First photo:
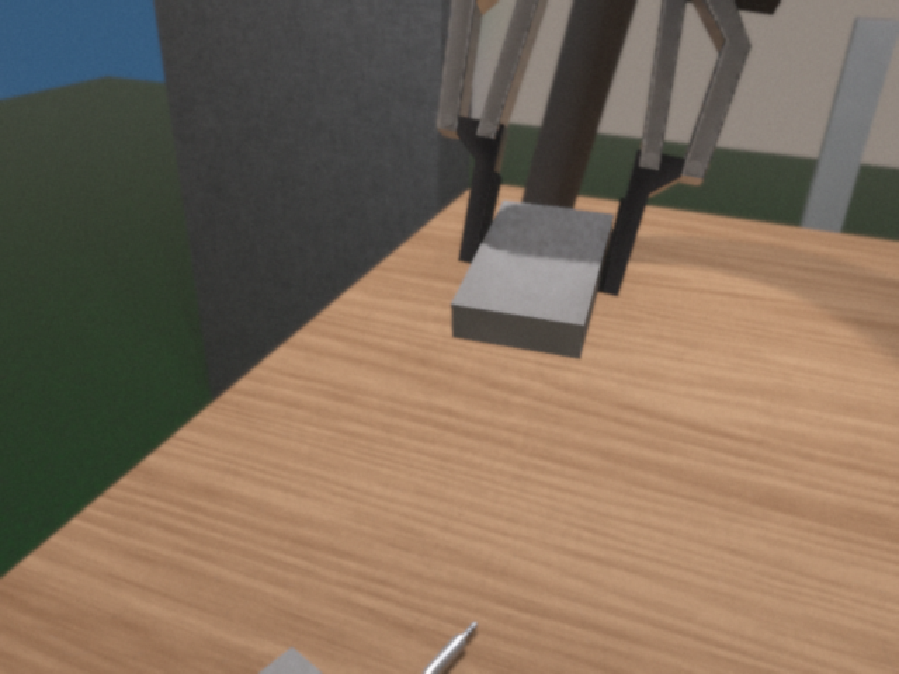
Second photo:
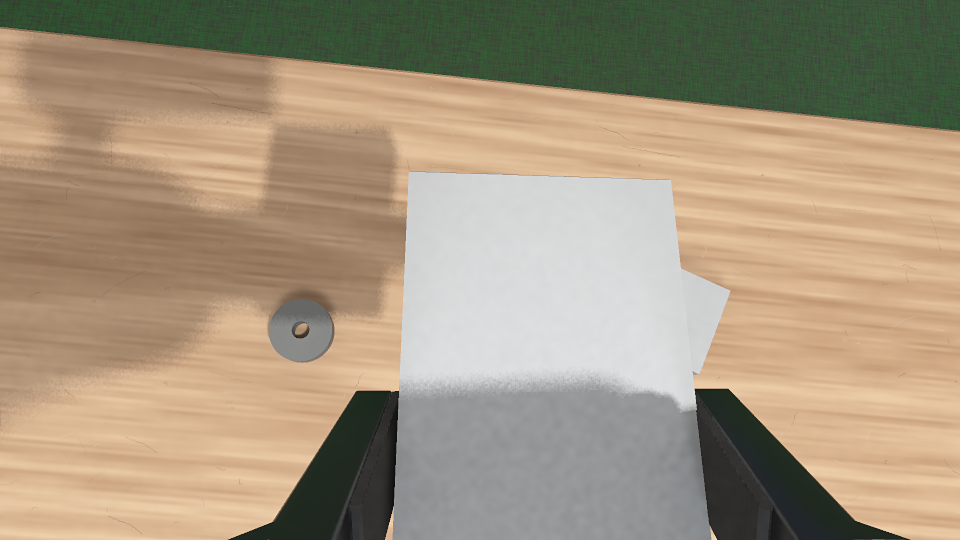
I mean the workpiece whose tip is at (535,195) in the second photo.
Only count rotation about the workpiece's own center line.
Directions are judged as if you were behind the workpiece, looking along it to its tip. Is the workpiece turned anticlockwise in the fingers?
No

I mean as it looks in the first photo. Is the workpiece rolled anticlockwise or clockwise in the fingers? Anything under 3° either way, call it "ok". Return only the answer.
Anticlockwise

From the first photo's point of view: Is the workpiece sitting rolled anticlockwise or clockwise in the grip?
Anticlockwise
